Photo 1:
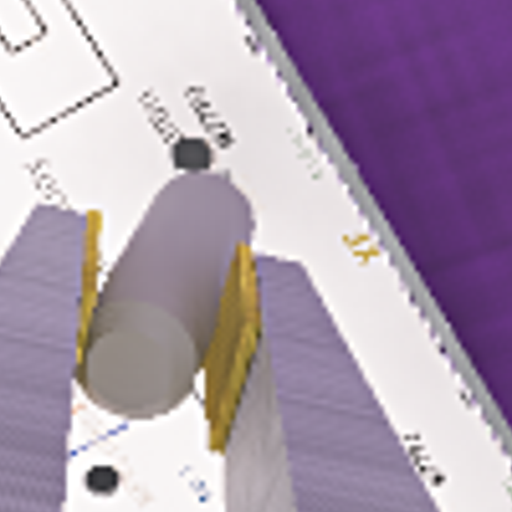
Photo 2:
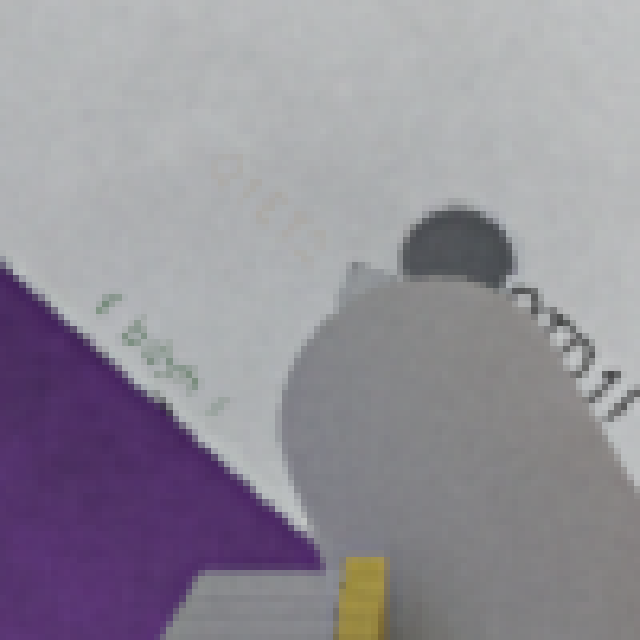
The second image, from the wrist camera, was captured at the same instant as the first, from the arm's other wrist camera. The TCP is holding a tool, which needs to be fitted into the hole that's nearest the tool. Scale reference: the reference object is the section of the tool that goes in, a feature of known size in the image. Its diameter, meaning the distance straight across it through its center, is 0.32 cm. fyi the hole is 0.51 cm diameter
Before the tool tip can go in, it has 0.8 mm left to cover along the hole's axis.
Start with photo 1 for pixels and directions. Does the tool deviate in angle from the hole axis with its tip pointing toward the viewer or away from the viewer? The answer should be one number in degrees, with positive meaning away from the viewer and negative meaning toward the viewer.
4

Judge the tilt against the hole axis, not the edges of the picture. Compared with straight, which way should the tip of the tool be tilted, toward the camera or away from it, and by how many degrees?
Toward the camera, 4°

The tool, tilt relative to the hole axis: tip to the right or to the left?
right

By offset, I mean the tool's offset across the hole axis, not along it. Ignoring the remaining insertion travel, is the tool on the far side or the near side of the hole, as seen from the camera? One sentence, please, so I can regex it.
It is on the far side.

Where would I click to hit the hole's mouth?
(191, 158)

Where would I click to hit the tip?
(226, 171)

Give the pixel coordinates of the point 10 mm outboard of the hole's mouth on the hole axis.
(193, 190)

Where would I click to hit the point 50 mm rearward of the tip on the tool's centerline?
(144, 337)

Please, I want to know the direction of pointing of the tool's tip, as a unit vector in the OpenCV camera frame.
[0.19, -0.35, 0.92]

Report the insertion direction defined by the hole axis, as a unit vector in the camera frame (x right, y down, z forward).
[0.00, -0.41, 0.91]

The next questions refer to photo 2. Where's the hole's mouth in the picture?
(456, 267)

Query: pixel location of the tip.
(354, 267)

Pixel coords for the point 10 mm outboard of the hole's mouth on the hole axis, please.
(451, 346)

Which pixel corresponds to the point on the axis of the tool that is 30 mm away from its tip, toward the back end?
(479, 529)

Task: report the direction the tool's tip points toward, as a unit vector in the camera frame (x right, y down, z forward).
[-0.20, -0.40, 0.90]

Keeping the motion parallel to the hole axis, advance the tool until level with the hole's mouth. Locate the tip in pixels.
(355, 261)

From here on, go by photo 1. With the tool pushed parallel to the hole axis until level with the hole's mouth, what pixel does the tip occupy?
(226, 168)
